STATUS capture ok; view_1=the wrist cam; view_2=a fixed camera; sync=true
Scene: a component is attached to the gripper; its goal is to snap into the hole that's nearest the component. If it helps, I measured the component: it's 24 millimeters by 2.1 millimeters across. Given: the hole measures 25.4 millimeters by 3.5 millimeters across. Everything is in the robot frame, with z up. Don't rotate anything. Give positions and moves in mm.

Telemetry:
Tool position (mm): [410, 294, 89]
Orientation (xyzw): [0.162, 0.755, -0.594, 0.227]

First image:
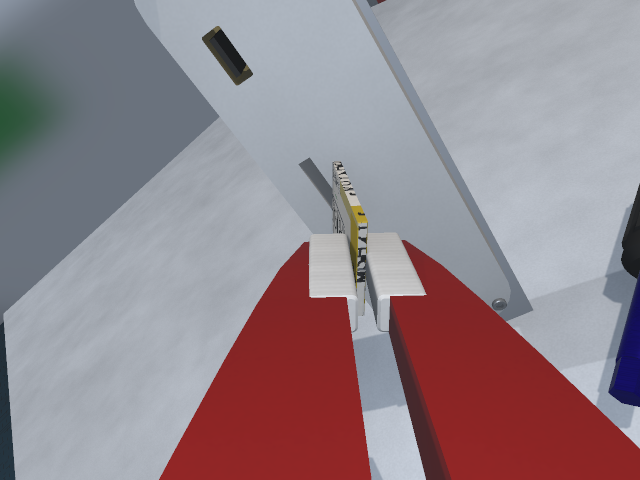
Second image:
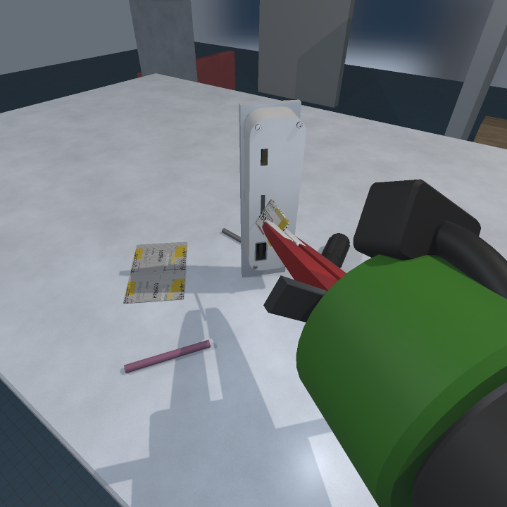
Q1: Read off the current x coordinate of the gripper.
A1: 410 mm
